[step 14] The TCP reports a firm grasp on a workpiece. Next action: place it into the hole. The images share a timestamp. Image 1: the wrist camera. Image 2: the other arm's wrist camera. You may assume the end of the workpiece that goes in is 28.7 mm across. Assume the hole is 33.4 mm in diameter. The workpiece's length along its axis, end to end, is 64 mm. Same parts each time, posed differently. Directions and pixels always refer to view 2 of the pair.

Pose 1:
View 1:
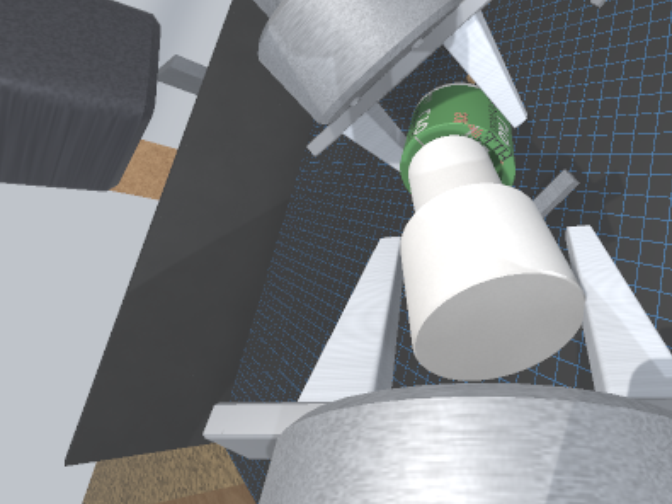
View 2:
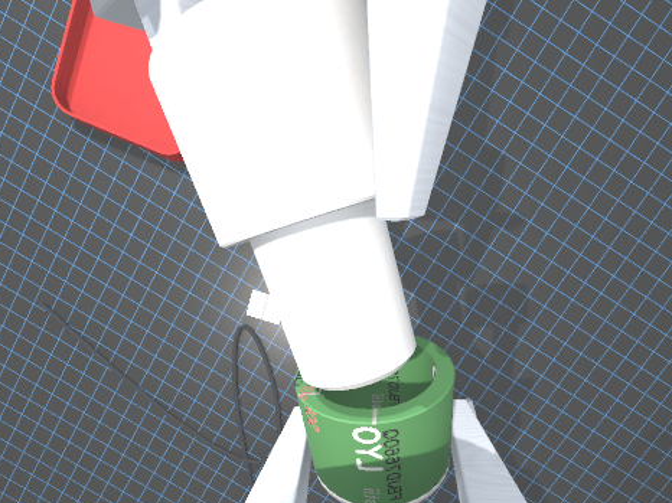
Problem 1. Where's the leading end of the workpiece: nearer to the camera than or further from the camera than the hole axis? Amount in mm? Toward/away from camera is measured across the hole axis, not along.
Nearer, 6.6 mm
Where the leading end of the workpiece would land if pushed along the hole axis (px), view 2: (362, 383)

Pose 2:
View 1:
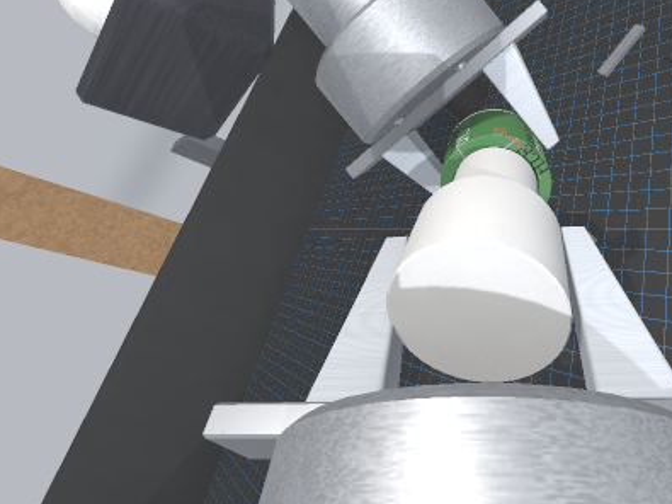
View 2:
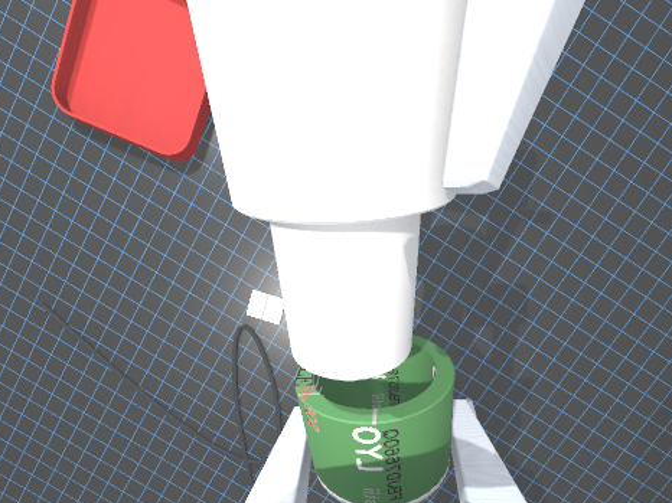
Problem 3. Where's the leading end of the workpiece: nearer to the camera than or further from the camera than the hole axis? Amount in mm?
Nearer, 5.2 mm
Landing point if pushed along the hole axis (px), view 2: (355, 381)

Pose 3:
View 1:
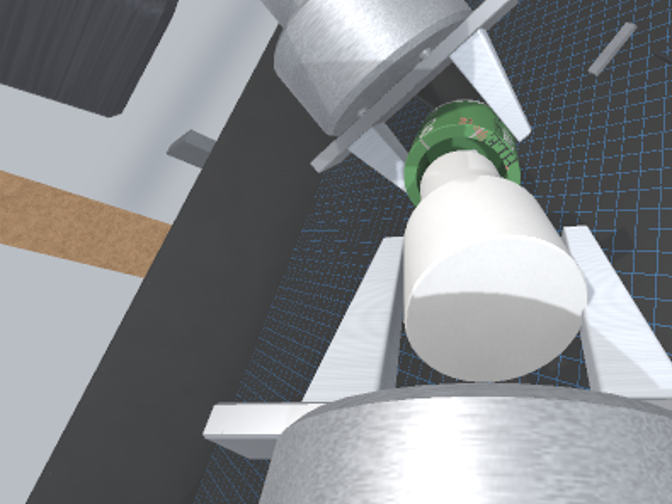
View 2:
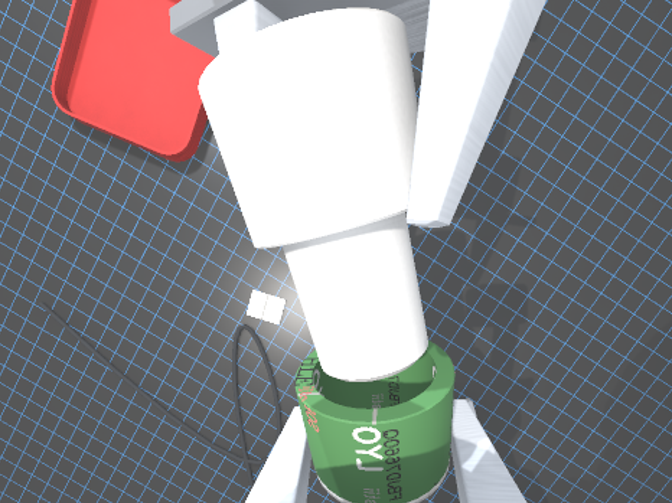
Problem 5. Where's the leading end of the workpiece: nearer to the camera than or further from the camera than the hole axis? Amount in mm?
Further, 0.3 mm
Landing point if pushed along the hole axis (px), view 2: (375, 366)

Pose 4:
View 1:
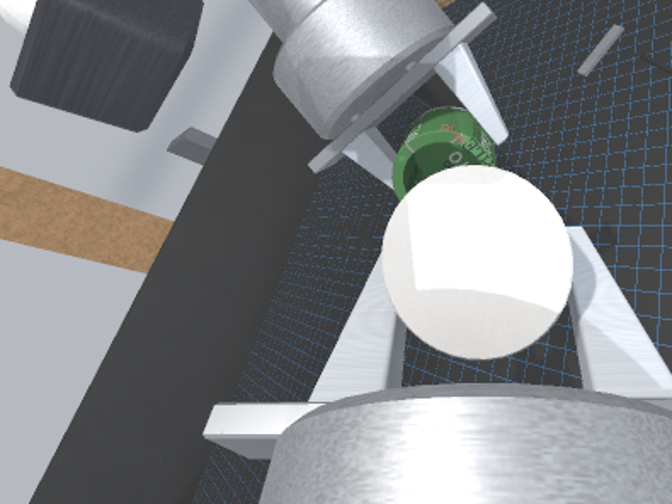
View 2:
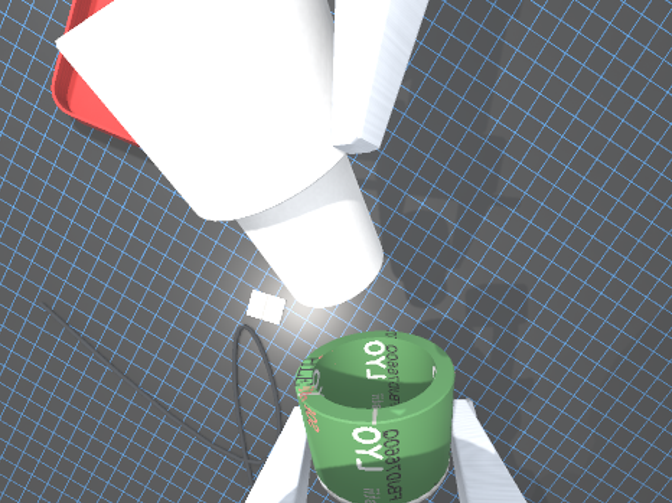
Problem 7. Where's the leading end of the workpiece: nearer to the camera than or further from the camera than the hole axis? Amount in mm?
Further, 19.7 mm
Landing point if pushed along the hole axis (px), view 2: (345, 336)

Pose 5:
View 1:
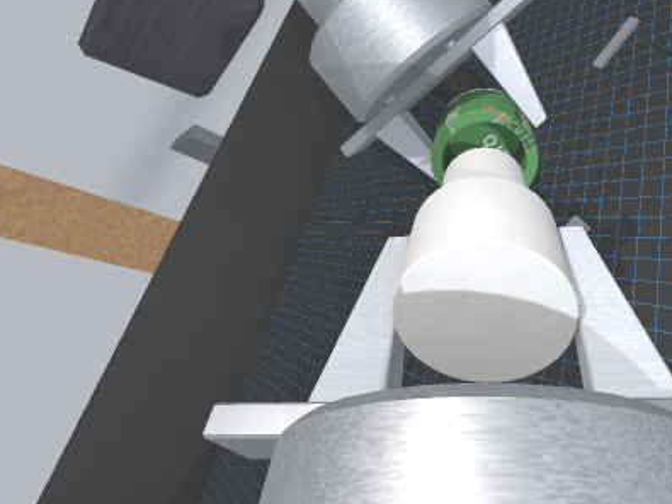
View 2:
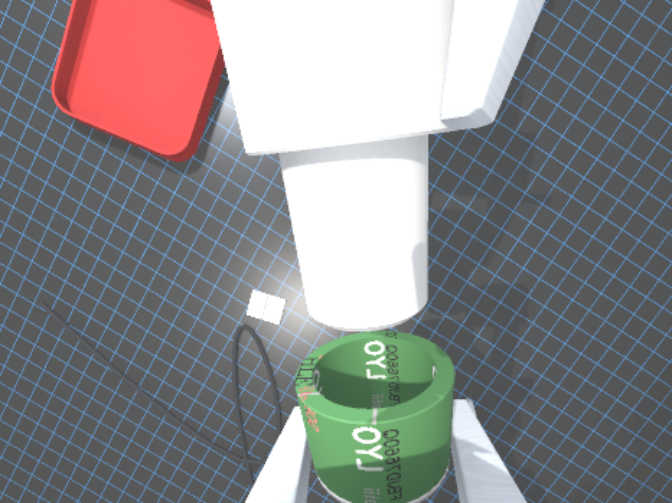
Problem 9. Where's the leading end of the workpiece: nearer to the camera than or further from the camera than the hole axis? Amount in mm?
0.0 mm
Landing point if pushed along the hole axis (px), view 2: (372, 367)

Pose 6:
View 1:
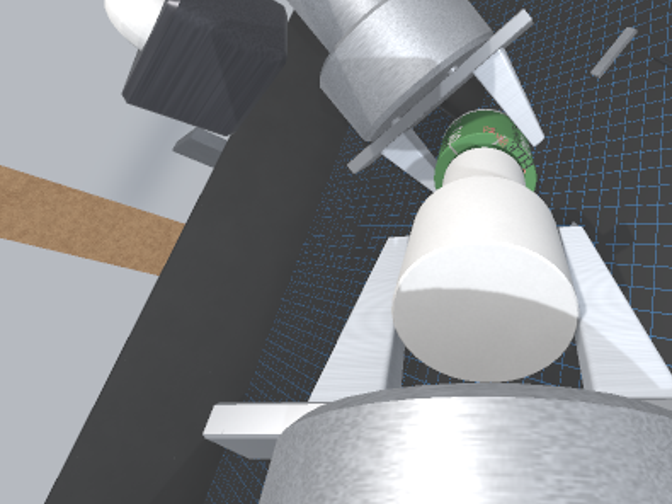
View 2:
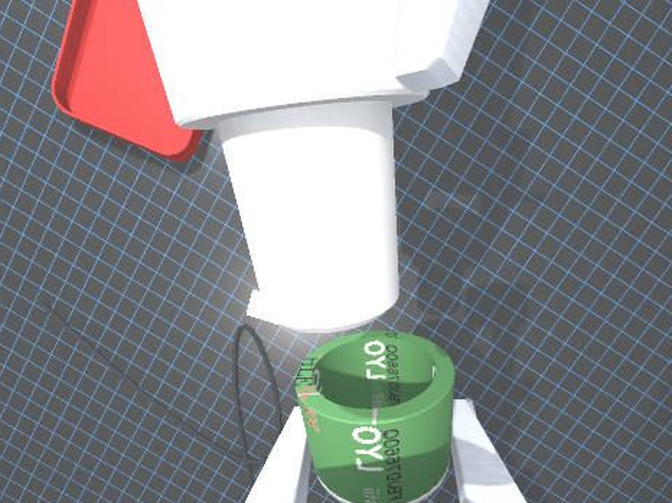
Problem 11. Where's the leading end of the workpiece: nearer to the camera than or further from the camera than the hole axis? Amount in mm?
Nearer, 7.8 mm
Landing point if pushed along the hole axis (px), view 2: (345, 388)
